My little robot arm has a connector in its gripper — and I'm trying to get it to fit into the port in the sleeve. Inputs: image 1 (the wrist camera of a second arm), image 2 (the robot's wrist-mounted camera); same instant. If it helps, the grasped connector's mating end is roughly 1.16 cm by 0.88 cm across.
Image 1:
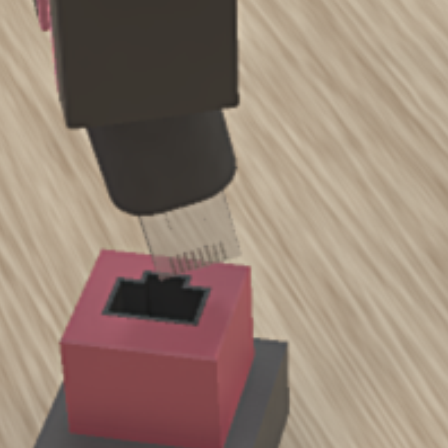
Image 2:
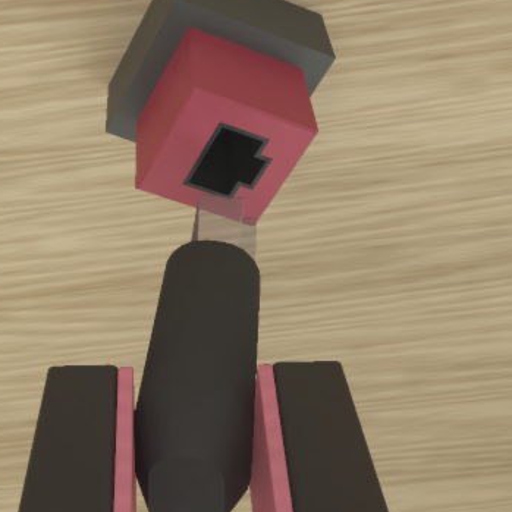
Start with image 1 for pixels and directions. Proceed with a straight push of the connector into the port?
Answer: Not yet. Swing the connector's back end 10° right and 10° away from the camera, pivoting on its tip. Roll it 24° clockwise, as seen from its back end. Move the connector 0.006 m left. Then slide it straight in.
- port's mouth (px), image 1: [156, 301]
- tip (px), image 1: [196, 252]
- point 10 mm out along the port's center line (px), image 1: [152, 243]
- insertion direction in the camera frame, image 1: [0.00, 0.75, 0.67]
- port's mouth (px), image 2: [225, 162]
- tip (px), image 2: [220, 228]
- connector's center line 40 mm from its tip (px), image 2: [193, 440]
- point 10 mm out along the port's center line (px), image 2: [230, 207]
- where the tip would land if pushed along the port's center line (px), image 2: [216, 189]
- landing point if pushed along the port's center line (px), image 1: [199, 300]
